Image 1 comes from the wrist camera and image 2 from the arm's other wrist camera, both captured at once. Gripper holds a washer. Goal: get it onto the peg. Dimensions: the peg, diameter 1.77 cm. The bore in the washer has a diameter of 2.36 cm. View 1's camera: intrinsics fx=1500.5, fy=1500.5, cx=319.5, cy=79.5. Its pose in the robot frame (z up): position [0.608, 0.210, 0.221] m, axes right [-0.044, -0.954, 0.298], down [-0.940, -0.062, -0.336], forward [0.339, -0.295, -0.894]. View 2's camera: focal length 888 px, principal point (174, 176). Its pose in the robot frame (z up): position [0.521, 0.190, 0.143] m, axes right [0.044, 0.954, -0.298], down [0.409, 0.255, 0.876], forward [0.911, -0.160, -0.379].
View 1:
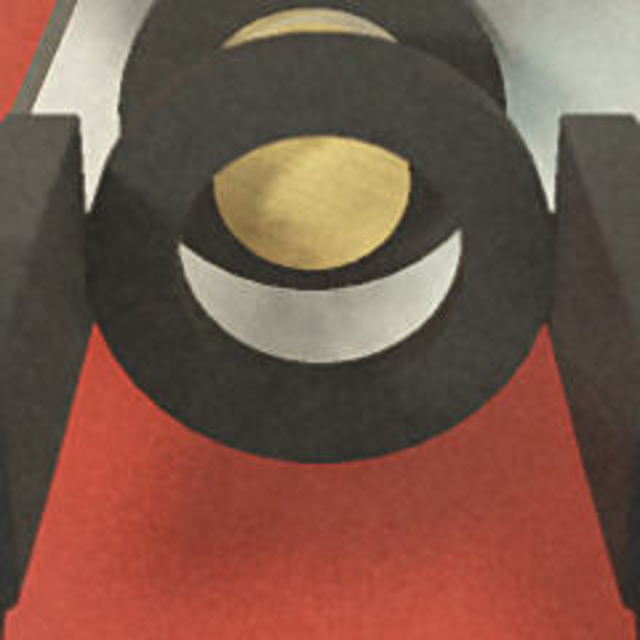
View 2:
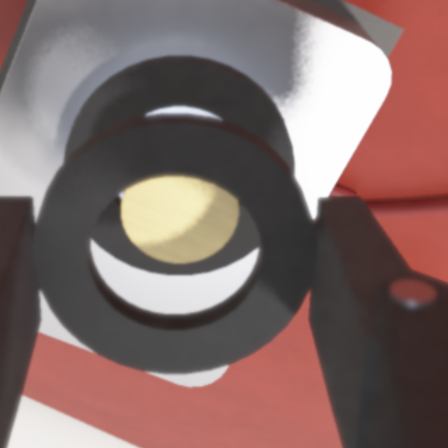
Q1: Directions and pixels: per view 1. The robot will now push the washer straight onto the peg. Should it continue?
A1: Yes. It's lined up and straight, so guide it straight on.
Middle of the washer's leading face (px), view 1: (320, 242)
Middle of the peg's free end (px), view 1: (311, 183)
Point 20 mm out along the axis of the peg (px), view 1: (310, 297)
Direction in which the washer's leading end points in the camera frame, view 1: [0.00, -0.38, 0.92]
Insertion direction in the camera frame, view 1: [0.00, -0.38, 0.92]
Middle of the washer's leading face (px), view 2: (174, 241)
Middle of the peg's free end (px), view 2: (180, 211)
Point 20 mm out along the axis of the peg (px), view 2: (180, 279)
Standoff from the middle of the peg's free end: 10.4 mm
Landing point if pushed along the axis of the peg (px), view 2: (174, 209)
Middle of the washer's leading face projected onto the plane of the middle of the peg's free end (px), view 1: (320, 187)
